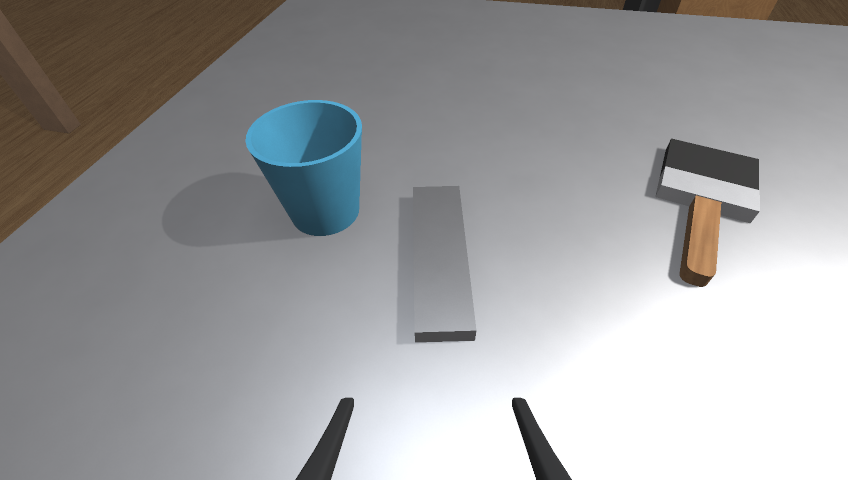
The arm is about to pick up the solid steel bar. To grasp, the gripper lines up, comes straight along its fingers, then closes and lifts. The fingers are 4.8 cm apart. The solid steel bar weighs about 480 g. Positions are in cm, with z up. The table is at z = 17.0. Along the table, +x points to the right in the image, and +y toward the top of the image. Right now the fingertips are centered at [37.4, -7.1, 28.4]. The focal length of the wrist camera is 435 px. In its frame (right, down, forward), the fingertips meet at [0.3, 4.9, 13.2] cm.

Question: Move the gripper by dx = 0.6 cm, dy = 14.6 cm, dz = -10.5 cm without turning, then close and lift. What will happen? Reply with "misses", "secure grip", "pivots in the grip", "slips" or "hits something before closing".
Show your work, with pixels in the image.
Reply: Open fingertips: [405, 254] and [473, 254]
Their height above the table: 0.9 cm
Way in: clear.
The fingers overlap it by 0.8 cm from their tips.
Width at the pads: 3.7 cm
Once gripped, the pads press on it head-on.
Weight: about 480 g
Center of mass: [439, 254]
The pads can hold that.
Answer: secure grip

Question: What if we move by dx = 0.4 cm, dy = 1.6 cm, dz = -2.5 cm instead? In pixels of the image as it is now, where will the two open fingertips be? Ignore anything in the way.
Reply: [378, 385] and [508, 385]
